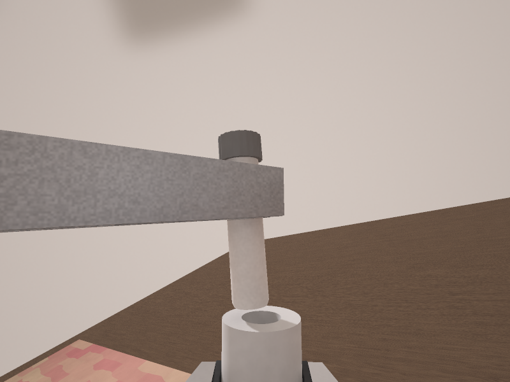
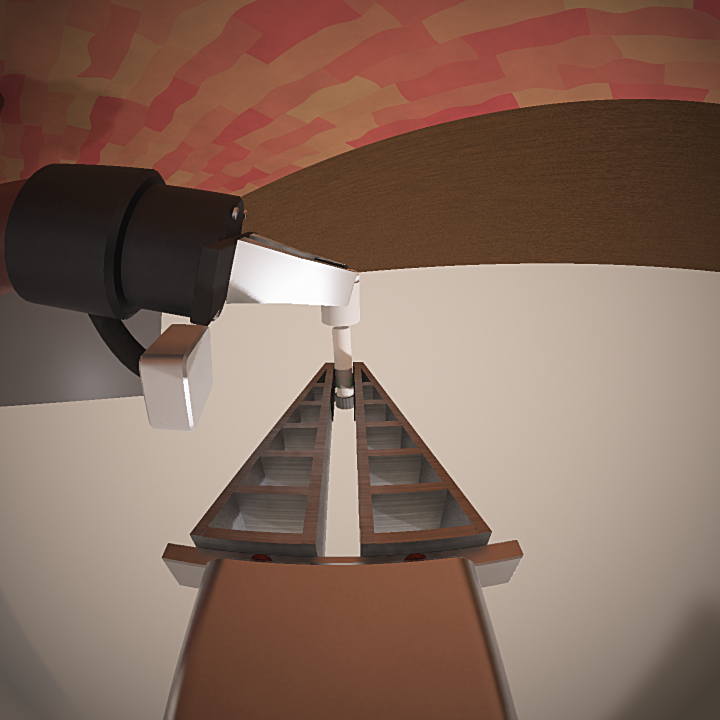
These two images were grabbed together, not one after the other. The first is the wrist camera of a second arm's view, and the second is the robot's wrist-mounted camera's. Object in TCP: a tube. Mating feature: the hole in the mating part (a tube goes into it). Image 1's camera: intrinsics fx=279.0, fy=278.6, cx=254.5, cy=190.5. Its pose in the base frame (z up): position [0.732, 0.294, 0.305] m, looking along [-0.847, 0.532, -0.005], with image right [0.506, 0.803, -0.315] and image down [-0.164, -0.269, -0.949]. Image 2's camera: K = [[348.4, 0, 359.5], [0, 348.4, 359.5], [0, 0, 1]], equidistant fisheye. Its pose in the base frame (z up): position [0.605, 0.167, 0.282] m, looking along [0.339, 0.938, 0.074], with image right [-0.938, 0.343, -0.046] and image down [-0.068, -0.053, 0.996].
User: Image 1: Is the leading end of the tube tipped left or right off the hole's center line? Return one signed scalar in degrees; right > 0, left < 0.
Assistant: 4

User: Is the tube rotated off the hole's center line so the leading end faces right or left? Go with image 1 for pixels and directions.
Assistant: Right

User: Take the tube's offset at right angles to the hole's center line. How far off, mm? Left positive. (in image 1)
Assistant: 2.5 mm
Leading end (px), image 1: x=250, y=305
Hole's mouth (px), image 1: x=261, y=316
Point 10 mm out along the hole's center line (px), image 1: x=261, y=273
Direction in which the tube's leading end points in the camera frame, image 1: [0.07, 0.99, -0.14]
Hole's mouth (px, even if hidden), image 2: x=340, y=320
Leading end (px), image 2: x=340, y=327
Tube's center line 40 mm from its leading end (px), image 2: x=345, y=402
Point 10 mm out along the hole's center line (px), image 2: x=341, y=339
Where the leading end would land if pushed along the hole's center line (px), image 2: x=340, y=321
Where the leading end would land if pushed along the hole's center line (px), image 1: x=250, y=317
